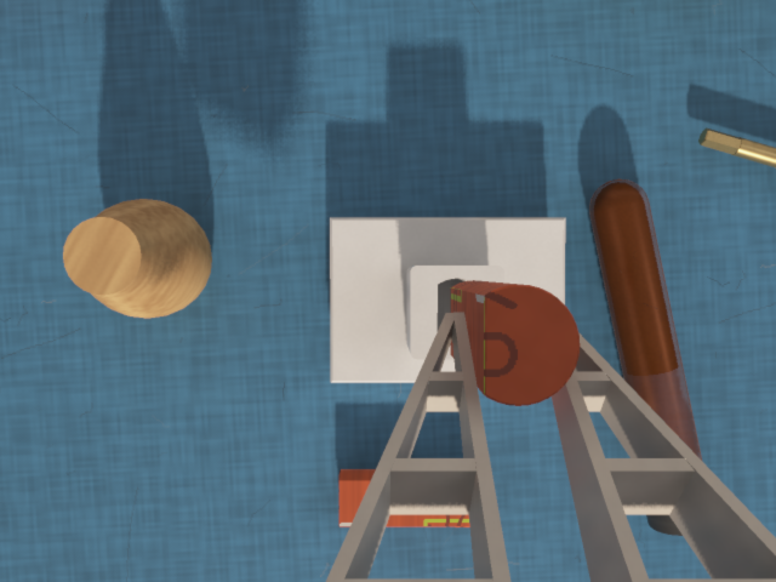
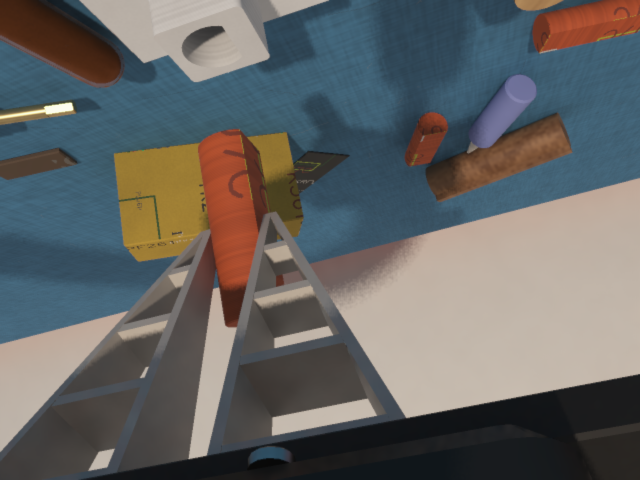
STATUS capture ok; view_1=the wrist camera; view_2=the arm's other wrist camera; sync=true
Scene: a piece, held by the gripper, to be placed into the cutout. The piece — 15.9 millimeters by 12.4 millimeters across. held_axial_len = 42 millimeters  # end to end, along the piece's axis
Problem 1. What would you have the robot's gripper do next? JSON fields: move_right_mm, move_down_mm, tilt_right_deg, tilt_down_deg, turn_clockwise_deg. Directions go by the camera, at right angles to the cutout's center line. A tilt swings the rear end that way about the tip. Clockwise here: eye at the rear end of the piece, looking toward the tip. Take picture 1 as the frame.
{"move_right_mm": 0.0, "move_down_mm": 0.0, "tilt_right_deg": 0, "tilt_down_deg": 0, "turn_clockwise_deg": 0}
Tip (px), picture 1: (473, 321)
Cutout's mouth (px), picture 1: (457, 312)
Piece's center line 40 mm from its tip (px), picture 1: (516, 344)
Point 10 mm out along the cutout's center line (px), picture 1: (462, 315)
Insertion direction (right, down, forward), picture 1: [0.00, -0.03, 1.00]
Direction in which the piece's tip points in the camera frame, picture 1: [0.00, -0.03, 1.00]
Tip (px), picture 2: (231, 145)
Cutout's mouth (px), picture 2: (215, 47)
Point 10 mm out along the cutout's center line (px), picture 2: (221, 83)
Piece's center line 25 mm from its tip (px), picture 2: (249, 246)
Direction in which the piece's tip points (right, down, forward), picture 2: [-0.20, -0.95, 0.25]
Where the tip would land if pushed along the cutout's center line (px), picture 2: (215, 47)
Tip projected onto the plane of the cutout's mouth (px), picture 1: (457, 312)
